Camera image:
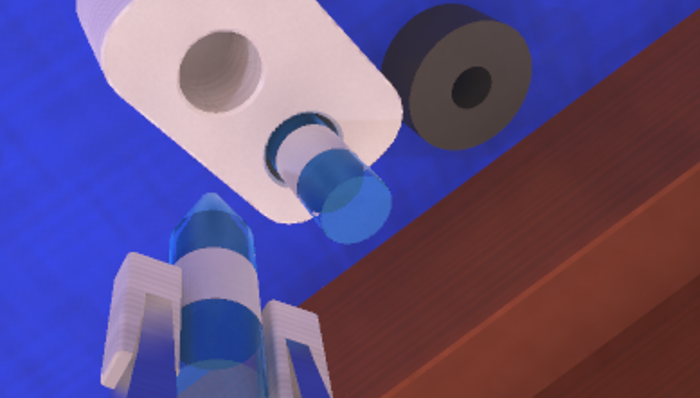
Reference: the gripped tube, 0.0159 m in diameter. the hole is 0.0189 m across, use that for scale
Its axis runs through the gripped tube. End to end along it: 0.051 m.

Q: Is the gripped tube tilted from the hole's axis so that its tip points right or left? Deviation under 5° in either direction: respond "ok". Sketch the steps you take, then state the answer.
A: Tip at [210, 200]
50 mm back along its center line: [215, 393]
If it were straight, that would be at [304, 363]
The difference has a component of 86.0 px left
At about 6.46 px/mm, that's 86.0 / 6.46 = 13.3 mm
Its back end leans asin(13.3 / 50) = 15° that way, so its tip points right
Answer: Right
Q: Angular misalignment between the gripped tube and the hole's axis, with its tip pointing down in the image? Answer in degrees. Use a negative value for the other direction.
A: -5
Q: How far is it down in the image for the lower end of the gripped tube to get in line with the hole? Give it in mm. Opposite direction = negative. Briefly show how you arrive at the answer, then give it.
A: Tip at [210, 200], hole at [222, 74]
Gap along the axis ≈ 17.2 mm
Pushed straight in, it lands at [189, 162]
Its miss has a component of 83.9 px down in the image
Scale that way ≈ 4.13 px/mm
Offset = 83.9 / 4.13 = 20.3 mm
Answer: -20.3
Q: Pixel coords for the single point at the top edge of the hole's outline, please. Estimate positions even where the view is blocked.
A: [221, 32]
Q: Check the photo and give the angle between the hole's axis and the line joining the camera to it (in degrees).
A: 27°
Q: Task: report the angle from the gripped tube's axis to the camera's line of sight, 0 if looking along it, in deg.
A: 35°
